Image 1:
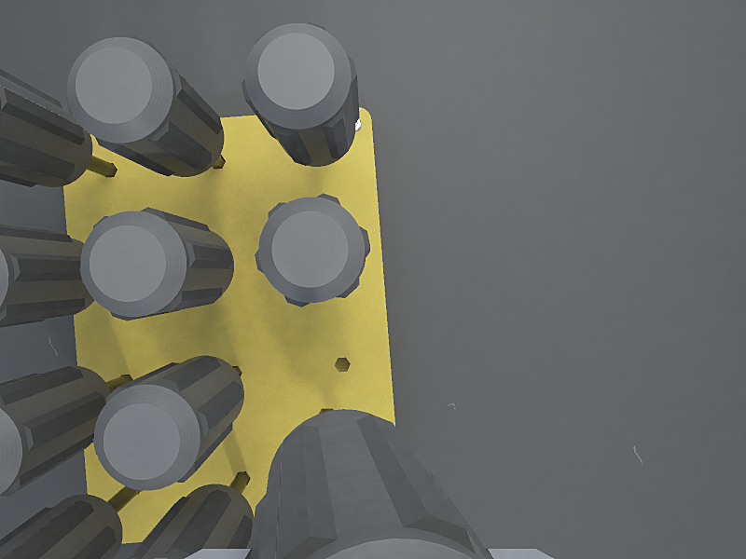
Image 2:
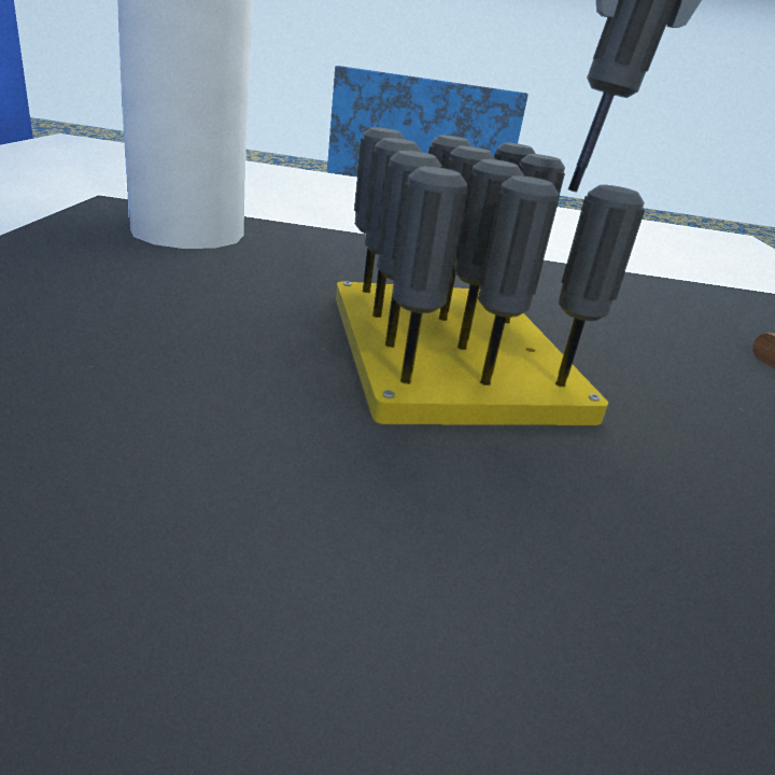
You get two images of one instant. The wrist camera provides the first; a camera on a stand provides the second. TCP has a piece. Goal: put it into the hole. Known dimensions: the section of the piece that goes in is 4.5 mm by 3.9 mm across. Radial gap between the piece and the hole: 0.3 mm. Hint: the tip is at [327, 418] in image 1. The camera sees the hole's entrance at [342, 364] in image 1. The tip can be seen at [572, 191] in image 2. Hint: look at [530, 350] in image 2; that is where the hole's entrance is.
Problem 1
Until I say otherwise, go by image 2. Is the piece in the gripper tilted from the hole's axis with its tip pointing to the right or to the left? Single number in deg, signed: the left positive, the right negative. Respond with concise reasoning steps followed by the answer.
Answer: Tip at [572, 191]
50 mm back along its center line: [621, 59]
If it were straight, that would be at [607, 56]
The difference has a component of 14.5 px to the right
At about 2.72 px/mm, that's 14.5 / 2.72 = 5.3 mm
Its rear end leans asin(5.3 / 50) = 6° that way, so its tip points to the left
Answer: 6
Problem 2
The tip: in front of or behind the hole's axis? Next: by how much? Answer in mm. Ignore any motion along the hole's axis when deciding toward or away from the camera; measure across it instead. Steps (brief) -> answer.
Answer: Tip at [572, 191], hole at [530, 350]
Gap along the axis ≈ 73.8 mm
Pushed straight in, it lands at [530, 350]
Its miss has a component of 0.0 px toward the viewer
Scale that way ≈ 0.82 px/mm
Offset = 0.0 / 0.82 = 0.0 mm
Answer: 0.0 mm
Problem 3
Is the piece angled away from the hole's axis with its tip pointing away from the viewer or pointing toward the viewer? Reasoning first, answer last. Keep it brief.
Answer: If it were straight, the piece would be seen about 81° from end-on
It's seen about 85° from end-on
Its rear end leans 85 - 81 = 4° away from the viewer, so its tip points toward the viewer
Answer: toward
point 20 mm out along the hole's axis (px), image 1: [339, 374]
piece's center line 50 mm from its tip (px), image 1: [349, 508]
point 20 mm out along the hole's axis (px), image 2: [540, 310]
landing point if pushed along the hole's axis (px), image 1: [342, 364]
